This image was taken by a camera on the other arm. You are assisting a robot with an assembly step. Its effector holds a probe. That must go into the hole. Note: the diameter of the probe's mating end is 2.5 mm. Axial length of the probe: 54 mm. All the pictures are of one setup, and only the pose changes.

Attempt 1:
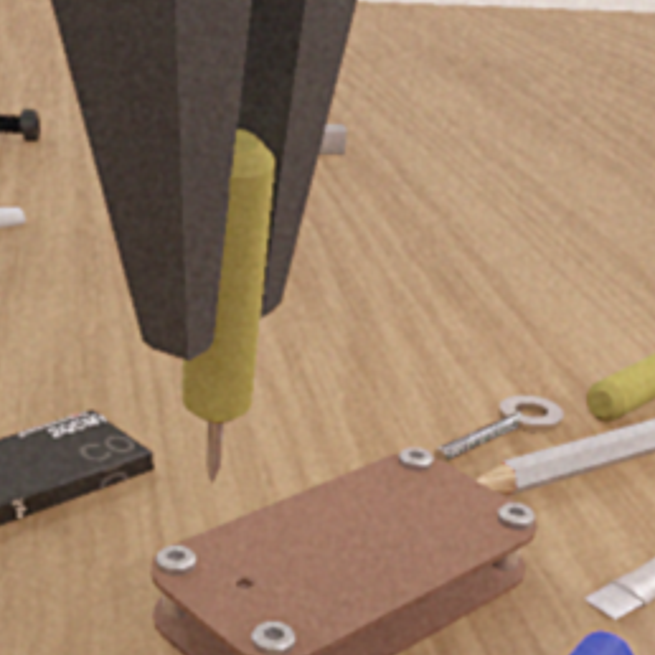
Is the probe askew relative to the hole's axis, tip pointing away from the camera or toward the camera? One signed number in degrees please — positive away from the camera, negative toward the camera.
+10

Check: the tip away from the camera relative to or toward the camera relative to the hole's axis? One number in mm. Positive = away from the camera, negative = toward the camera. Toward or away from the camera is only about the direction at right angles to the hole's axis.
+3.9

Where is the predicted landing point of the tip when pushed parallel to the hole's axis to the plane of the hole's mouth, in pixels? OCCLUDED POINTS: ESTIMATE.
(211, 567)

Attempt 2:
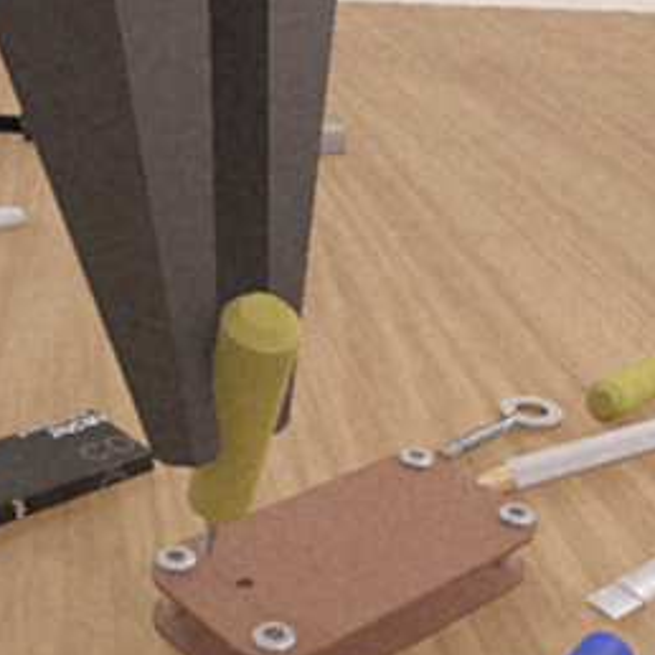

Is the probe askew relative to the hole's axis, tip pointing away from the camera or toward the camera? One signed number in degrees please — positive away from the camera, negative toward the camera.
+18

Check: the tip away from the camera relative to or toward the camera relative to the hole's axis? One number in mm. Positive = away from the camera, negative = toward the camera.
+5.1

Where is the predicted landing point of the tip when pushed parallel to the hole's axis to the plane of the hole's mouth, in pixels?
(204, 563)

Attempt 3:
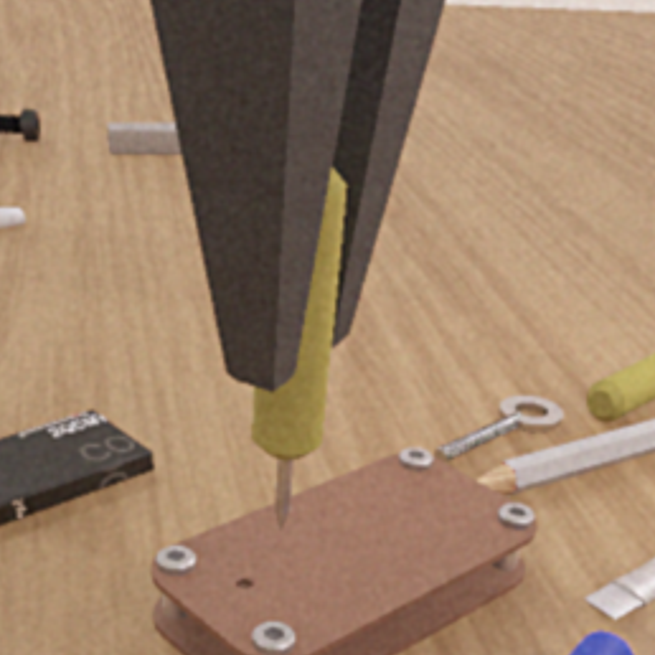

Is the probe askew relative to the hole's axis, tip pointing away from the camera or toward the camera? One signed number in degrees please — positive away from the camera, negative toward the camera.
0

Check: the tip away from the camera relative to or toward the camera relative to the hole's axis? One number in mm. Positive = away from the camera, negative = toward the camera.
-3.4

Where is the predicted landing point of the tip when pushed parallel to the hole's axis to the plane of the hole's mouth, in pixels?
(276, 595)

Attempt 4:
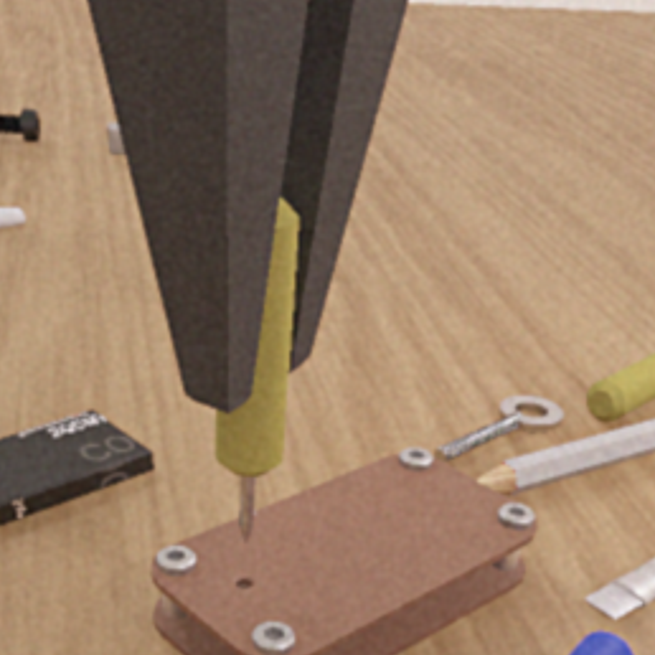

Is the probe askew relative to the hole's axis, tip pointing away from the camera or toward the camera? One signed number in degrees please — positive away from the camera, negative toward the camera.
0

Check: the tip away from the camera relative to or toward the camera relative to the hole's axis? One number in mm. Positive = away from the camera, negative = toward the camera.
0.0

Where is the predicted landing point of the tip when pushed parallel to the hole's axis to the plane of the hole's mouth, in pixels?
(244, 582)

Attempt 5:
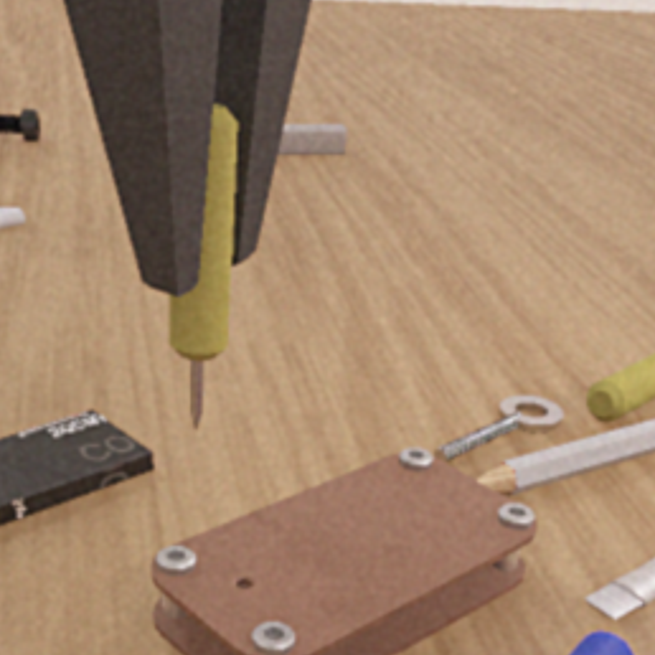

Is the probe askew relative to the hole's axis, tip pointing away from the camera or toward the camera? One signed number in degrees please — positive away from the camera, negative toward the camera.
-4

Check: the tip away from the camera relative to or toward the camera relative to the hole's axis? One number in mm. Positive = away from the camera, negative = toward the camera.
+32.9

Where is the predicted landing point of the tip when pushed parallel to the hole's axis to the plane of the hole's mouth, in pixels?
(196, 481)

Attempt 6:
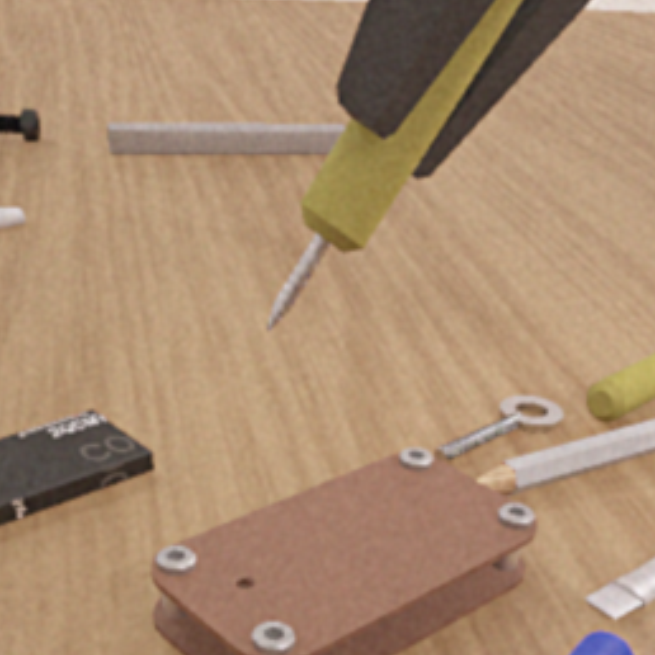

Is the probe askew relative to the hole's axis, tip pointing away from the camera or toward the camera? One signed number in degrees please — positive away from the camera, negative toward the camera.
-17

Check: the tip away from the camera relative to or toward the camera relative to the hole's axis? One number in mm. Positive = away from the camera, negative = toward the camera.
+1.5

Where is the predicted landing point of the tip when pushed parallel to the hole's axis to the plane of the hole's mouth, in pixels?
(255, 577)

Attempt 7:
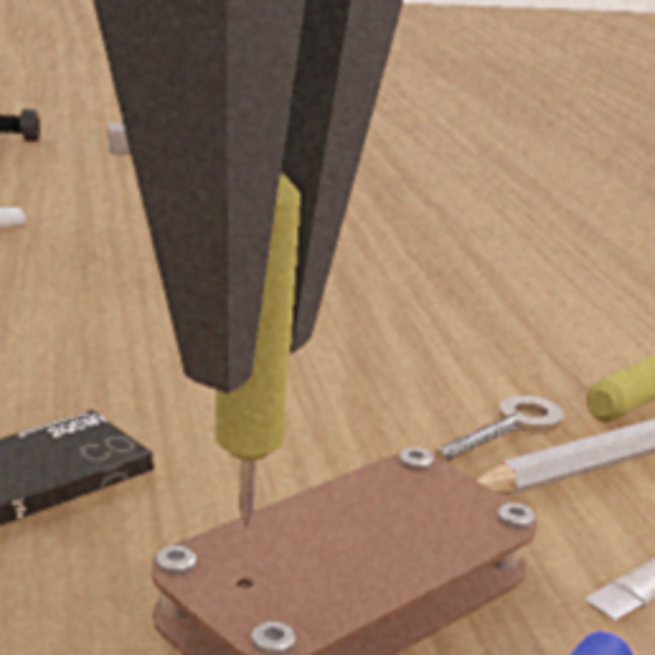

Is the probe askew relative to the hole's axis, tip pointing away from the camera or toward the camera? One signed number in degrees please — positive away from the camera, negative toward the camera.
0

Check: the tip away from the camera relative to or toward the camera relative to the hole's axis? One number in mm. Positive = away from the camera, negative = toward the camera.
+0.1

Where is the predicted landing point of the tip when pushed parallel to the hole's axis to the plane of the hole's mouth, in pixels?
(243, 581)

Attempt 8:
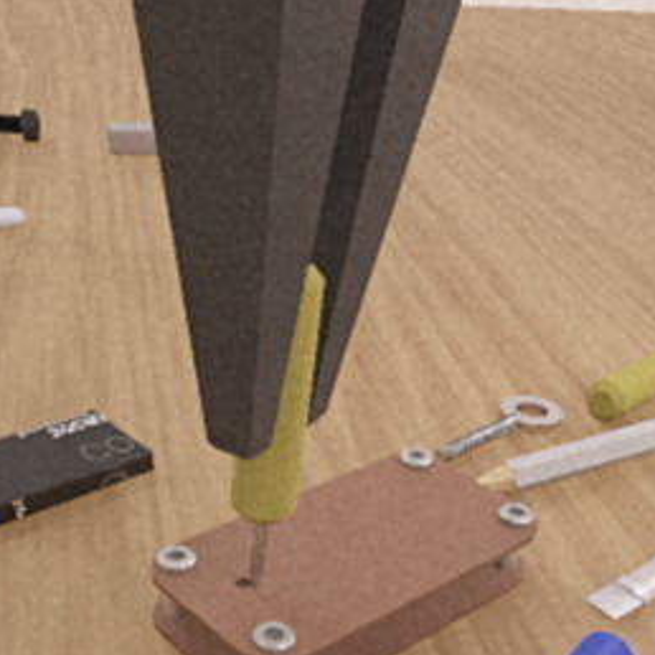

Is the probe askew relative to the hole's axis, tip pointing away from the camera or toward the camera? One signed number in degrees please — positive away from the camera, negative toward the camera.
-4

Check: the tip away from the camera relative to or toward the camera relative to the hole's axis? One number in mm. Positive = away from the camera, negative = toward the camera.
-2.6

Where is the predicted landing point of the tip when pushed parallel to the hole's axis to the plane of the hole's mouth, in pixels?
(254, 591)
